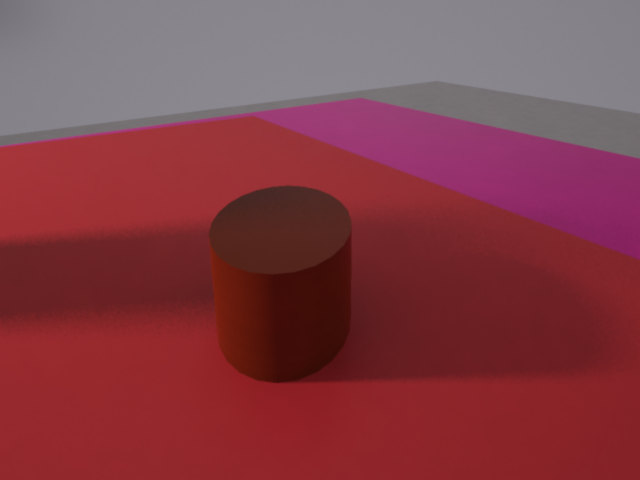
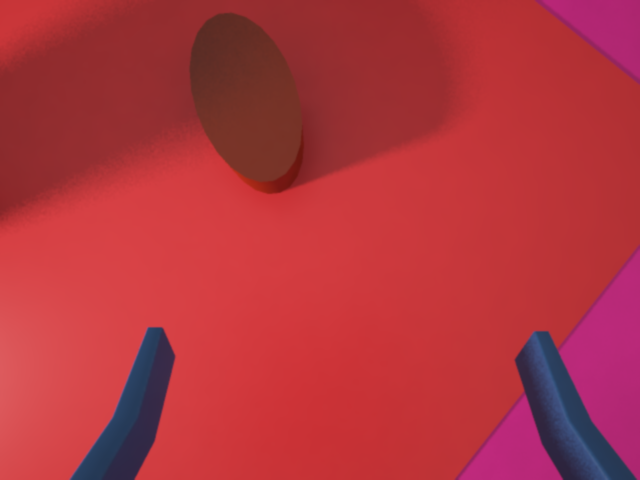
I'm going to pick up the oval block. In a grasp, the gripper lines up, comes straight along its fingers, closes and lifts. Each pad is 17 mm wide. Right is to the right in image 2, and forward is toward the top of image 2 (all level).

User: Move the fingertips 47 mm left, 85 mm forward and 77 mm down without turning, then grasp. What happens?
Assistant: It's held firmly, and lifts cleanly.

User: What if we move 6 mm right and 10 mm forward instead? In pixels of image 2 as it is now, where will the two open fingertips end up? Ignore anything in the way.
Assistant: (189, 307) and (541, 311)
